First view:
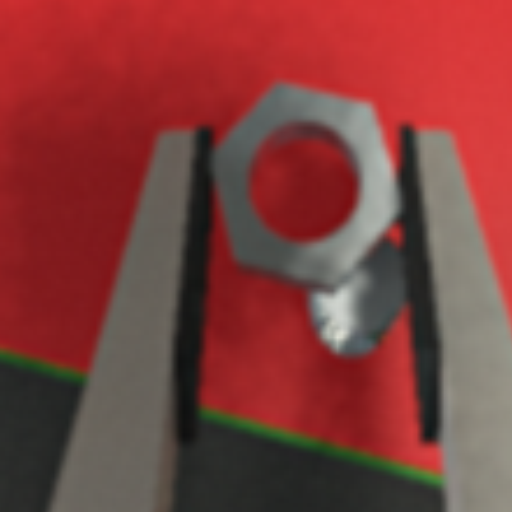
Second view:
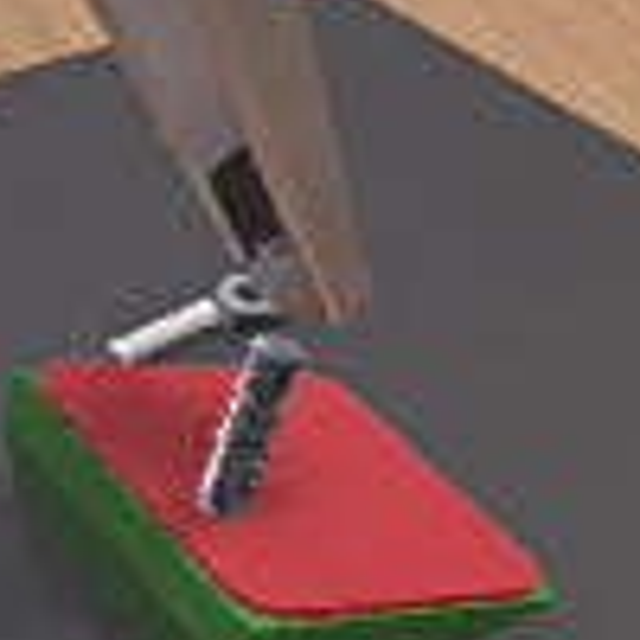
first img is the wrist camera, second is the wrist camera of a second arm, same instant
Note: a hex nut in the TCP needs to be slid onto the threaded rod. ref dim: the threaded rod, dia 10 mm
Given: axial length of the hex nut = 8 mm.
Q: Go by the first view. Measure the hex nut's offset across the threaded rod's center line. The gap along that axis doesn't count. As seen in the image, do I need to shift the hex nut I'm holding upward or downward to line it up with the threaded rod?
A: downward

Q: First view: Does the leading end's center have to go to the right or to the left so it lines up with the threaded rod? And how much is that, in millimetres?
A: 5.4 mm right

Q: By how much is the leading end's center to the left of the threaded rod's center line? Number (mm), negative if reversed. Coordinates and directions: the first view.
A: 5.4

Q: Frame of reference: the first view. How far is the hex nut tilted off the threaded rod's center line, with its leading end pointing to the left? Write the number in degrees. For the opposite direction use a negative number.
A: 0

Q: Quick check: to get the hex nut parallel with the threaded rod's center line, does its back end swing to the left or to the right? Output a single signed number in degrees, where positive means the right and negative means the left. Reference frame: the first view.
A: 0
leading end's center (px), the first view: (305, 196)
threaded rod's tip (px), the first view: (360, 278)
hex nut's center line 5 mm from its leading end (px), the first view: (305, 187)
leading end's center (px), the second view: (292, 299)
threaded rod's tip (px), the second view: (280, 344)
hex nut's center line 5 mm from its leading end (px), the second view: (301, 275)
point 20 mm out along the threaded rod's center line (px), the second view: (314, 246)
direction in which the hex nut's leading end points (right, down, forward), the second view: [-0.40, 0.81, 0.43]
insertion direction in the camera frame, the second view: [-0.39, 0.80, 0.45]
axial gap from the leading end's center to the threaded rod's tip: 6.1 mm
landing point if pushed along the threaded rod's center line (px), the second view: (282, 328)
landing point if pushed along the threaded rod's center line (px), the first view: (305, 205)
